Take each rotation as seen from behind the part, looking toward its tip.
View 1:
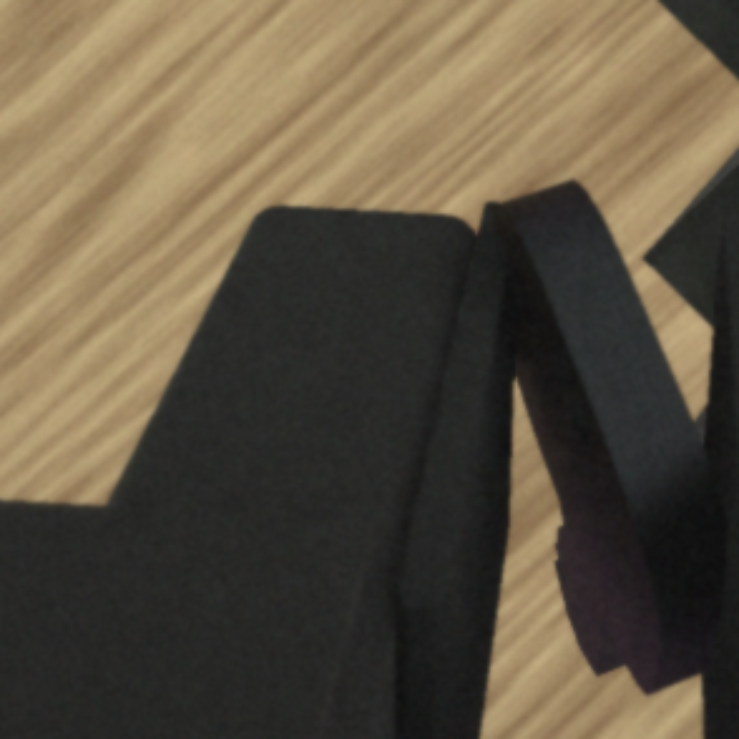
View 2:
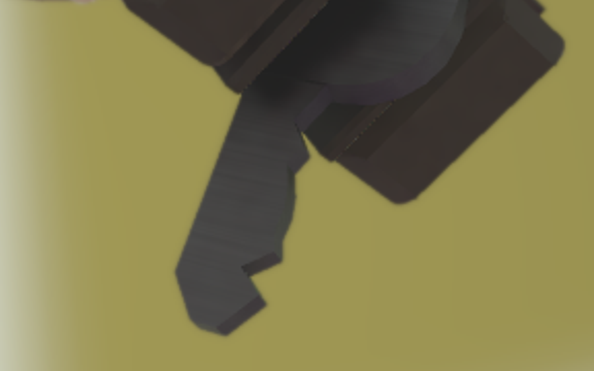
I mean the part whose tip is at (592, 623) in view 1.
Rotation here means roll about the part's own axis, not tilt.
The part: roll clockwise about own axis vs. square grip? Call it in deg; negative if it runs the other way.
-24
